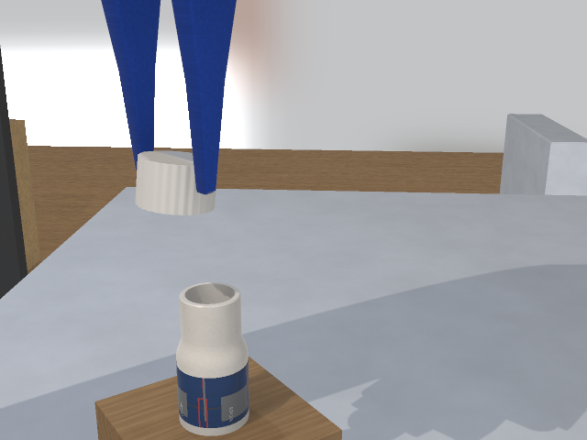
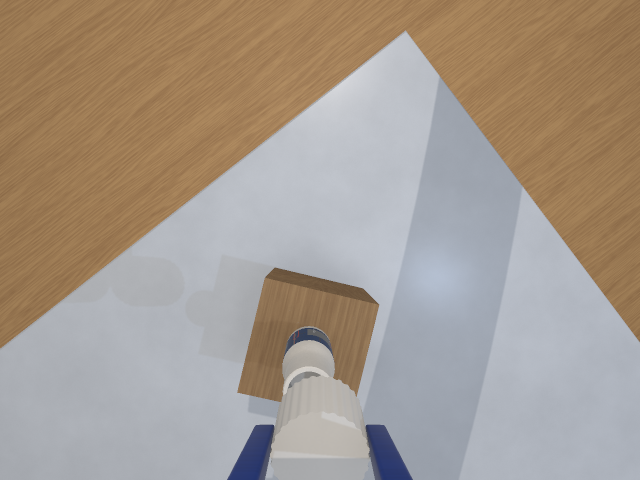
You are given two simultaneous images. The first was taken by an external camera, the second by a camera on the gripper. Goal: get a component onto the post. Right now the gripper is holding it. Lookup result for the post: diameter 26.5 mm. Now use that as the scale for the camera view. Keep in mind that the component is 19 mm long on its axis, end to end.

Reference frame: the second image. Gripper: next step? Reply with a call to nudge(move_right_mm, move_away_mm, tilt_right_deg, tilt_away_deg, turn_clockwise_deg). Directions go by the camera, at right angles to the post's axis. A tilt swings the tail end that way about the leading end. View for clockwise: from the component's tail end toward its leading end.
nudge(-4.7, 13.0, 2, -6, 0)
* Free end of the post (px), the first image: [210, 293]
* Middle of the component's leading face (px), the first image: [175, 205]
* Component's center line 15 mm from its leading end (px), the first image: [177, 168]
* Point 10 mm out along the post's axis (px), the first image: [209, 272]
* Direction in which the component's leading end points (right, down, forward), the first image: [-0.10, 0.96, 0.24]
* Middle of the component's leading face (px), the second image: [320, 414]
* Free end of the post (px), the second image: [308, 392]
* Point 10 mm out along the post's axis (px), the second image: [308, 403]
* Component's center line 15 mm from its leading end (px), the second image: [320, 446]
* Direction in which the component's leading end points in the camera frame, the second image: [0.00, -0.14, 0.99]
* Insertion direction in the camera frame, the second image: [-0.04, -0.02, 1.00]
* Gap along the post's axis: 42 mm
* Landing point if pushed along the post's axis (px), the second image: [317, 366]
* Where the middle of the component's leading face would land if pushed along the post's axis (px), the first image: [179, 300]
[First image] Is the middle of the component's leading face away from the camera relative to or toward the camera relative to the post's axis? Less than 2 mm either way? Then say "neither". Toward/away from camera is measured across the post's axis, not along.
Toward
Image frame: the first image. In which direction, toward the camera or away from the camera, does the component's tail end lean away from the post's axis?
Away
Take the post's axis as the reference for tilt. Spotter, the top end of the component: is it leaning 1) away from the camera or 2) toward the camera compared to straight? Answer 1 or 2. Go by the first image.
1
